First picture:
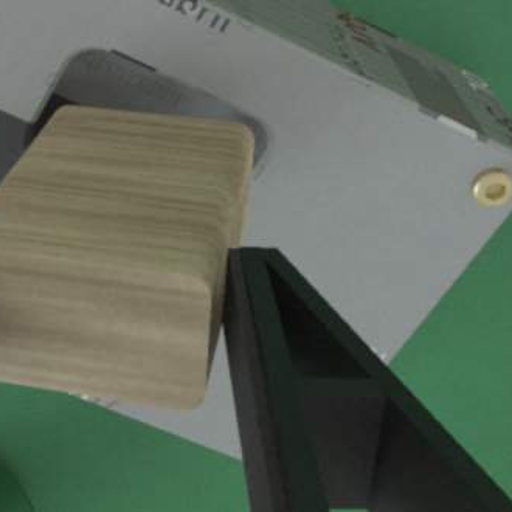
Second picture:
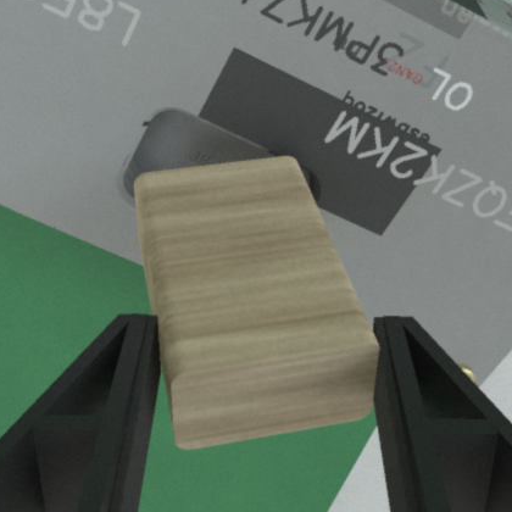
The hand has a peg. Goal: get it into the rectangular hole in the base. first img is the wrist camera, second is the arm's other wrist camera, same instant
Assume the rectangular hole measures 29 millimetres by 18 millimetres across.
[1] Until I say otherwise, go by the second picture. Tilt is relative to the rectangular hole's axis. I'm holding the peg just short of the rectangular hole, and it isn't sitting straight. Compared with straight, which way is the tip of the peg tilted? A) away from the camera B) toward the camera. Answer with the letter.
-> B

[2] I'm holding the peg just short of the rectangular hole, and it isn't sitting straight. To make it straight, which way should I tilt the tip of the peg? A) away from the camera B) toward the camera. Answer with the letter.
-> A

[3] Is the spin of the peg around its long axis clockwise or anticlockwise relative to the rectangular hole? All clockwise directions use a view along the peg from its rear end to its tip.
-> anticlockwise

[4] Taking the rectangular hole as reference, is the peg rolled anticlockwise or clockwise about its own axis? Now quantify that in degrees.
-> 27 degrees anticlockwise

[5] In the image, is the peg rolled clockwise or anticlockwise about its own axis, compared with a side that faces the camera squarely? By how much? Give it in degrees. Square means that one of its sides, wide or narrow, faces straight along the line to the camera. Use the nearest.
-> 12 degrees clockwise
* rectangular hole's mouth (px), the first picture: [149, 143]
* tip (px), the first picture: [150, 167]
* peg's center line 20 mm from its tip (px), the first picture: [117, 237]
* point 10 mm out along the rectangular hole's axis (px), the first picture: [154, 183]
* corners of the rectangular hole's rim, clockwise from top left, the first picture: [82, 41], [280, 133], [211, 236], [19, 153]
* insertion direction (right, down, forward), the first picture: [-0.01, -0.46, 0.89]
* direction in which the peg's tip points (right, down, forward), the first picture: [0.24, -0.33, 0.91]
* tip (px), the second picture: [217, 201]
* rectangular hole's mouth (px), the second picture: [218, 187]
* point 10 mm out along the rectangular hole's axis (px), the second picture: [214, 220]
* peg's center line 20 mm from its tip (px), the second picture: [244, 288]
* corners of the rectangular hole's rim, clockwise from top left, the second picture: [159, 103], [324, 181], [272, 263], [114, 193]
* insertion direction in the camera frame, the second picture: [0.03, -0.51, 0.86]
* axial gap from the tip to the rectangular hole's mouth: 0.53 cm
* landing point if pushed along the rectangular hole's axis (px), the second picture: [220, 185]
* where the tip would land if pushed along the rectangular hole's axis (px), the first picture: [147, 146]
